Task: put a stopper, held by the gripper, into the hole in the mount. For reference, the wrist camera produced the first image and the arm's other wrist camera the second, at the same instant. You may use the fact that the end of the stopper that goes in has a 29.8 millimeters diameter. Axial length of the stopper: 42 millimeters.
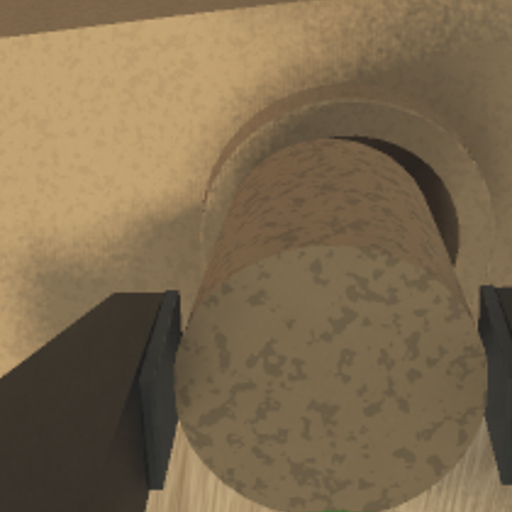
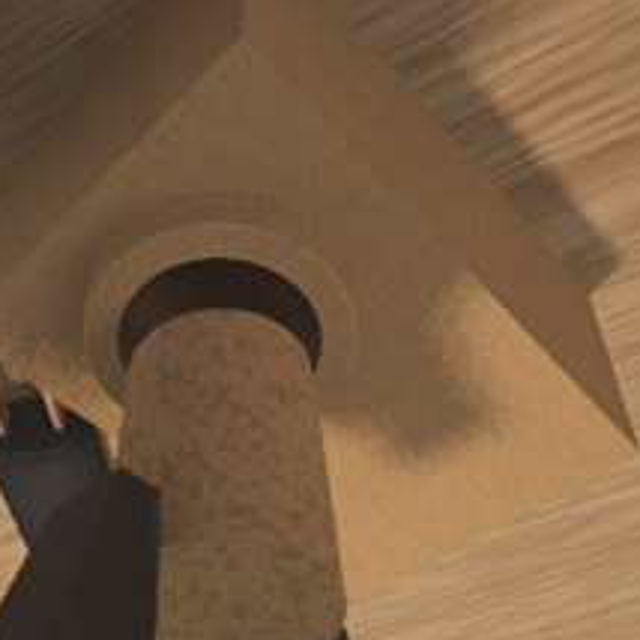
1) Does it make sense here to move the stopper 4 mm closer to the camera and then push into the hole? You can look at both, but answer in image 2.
Not yet. Tilt the stopper's tail end 2.6° closer to the camera, pivoting on its leading end. Then make that move, and guide it straight in.
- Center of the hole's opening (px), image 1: (349, 242)
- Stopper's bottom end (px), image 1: (328, 237)
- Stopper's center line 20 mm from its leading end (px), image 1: (329, 300)
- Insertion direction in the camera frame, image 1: [-0.04, -0.26, 0.97]
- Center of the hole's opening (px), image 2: (219, 346)
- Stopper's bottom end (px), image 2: (220, 381)
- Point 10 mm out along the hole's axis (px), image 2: (218, 391)
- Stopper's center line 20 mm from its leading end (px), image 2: (220, 483)
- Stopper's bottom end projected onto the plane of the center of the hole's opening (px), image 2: (220, 366)
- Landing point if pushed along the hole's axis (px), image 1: (327, 227)
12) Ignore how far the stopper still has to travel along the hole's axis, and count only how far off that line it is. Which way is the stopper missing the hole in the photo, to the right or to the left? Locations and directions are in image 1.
It's missing it to the left.
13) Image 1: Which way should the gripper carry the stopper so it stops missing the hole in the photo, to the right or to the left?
It should carry it to the right.
